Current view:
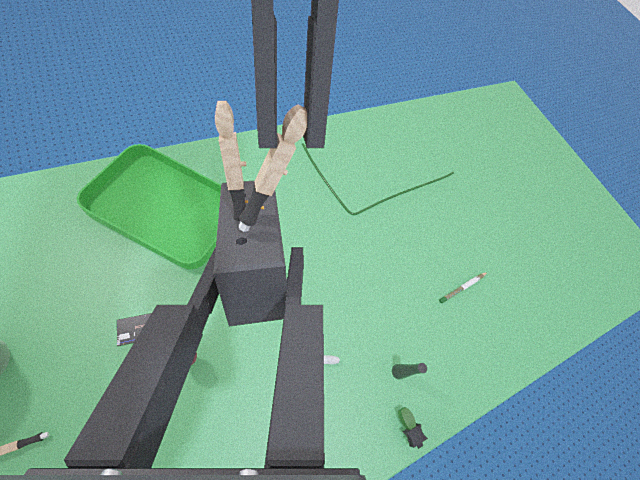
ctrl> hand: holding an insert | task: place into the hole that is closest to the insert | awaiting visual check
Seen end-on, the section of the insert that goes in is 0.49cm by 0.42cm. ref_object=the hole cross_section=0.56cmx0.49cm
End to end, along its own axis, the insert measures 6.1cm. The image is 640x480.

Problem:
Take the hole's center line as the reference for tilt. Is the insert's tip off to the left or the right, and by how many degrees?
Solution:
The left, 27°
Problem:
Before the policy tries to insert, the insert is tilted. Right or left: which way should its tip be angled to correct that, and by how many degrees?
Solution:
Right, 27 degrees
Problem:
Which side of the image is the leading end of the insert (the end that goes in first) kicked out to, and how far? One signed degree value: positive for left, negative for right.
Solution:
27°
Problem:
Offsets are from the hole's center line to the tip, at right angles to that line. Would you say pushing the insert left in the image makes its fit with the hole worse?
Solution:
No
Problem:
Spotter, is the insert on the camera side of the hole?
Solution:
No
